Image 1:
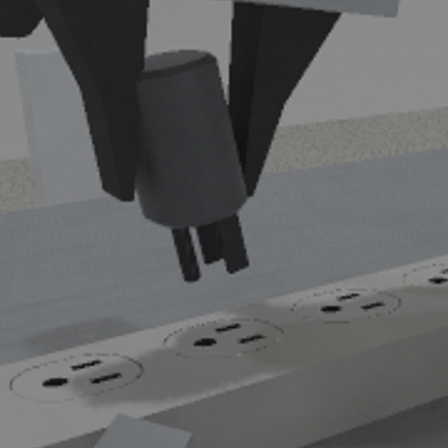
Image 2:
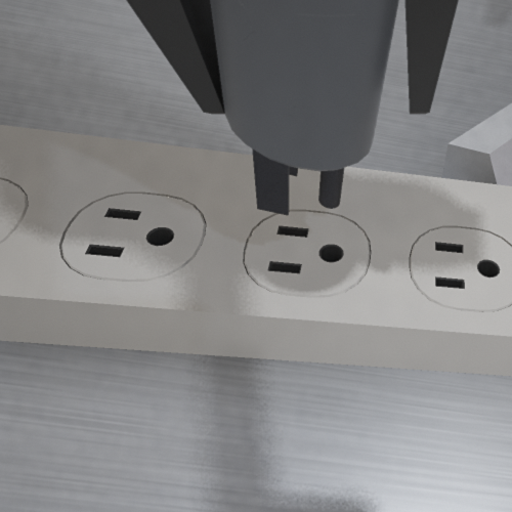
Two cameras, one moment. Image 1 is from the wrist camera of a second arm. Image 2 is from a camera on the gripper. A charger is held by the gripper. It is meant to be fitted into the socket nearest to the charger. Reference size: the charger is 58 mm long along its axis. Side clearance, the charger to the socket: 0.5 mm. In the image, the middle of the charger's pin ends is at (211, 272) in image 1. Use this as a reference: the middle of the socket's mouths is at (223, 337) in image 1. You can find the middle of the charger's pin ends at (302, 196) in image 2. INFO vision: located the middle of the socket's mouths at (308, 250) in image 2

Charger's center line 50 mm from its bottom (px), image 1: (167, 92)
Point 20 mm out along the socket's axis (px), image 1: (217, 269)
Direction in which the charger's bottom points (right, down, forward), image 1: [0.15, 0.89, 0.42]
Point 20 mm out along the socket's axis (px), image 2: (297, 187)
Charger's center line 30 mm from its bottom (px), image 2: (307, 50)
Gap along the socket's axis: 19 mm
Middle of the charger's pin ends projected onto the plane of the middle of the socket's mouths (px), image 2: (312, 255)
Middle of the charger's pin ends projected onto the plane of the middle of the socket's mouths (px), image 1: (217, 337)
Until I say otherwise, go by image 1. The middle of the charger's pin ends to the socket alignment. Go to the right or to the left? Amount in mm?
Right, 2 mm
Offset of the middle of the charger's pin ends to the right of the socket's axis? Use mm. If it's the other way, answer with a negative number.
-2
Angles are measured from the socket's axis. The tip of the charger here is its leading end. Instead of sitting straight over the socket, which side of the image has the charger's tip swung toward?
Right
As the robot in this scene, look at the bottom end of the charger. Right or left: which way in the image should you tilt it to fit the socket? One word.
left
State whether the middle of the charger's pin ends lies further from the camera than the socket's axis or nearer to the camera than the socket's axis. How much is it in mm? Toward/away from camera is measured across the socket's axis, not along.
Further, 1 mm
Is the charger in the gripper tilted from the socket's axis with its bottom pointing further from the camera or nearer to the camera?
Further
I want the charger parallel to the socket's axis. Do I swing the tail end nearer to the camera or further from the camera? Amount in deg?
Further, 5°
